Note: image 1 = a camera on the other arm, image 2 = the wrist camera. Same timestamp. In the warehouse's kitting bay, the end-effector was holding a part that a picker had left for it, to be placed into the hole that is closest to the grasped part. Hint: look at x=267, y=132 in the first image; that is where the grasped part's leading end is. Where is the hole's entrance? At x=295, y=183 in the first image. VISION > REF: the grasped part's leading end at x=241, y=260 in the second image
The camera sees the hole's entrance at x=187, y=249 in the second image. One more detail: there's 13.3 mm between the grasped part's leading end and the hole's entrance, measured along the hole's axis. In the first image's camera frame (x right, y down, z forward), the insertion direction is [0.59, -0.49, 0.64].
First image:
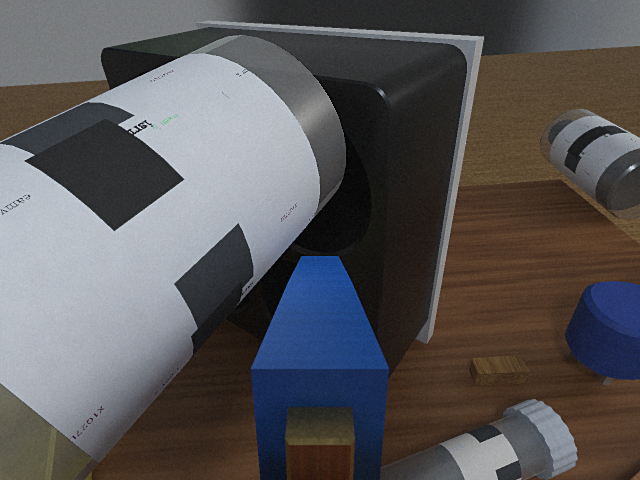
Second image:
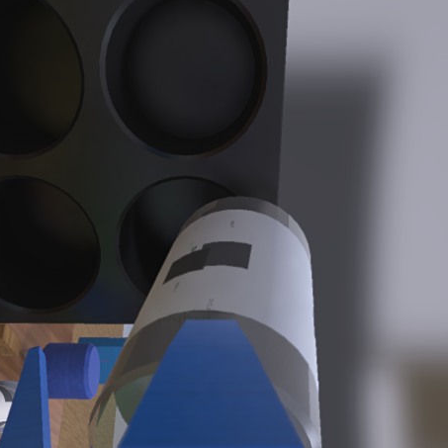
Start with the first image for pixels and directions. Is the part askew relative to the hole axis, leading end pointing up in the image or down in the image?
Up
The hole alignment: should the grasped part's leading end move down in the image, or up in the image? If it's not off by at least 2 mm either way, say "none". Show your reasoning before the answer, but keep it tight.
Leading end at x=267, y=132, hole at x=295, y=183
Gap along the axis ≈ 13.3 mm
Pushed straight in, it lands at x=291, y=120
Its miss has a component of 56.7 px up in the image
Scale that way ≈ 2.58 px/mm
Offset = 56.7 / 2.58 = 22.0 mm
Answer: Down
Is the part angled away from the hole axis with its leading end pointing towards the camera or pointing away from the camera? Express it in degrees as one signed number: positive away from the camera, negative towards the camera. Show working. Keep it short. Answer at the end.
If it were straight, the part would be seen about 48° from end-on
It's seen about 47° from end-on
Its back end leans 48 - 47 = 1° towards the camera, so its leading end points away from the camera
Answer: +1
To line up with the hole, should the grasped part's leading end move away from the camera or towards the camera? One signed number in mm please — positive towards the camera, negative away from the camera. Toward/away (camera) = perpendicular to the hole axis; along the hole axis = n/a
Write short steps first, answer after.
The first image: leading end at x=267, y=132, hole at x=295, y=183
The second image: leading end at x=241, y=260, hole at x=187, y=249
Let g be the gap along the axis, d the offset away from the first image's camera, and s the offset downward in the first image
s ≈ -22.0 mm
In the first image it looks -1.7 mm out along the axis: 0.74 g + 0.67 d + 0.06 s = -1.7
In the second image it looks 0.2 mm out along the axis: 0.32 g - 0.68 d + 0.66 s = 0.2
Solving: g = 13.4 mm, d = -15.3 mm
Answer: -15.3
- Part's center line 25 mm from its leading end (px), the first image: x=222, y=167
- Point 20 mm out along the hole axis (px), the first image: x=262, y=204
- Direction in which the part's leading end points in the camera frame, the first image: [0.50, -0.61, 0.62]
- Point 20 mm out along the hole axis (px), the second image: x=184, y=263
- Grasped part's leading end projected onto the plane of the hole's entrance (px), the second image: x=240, y=251
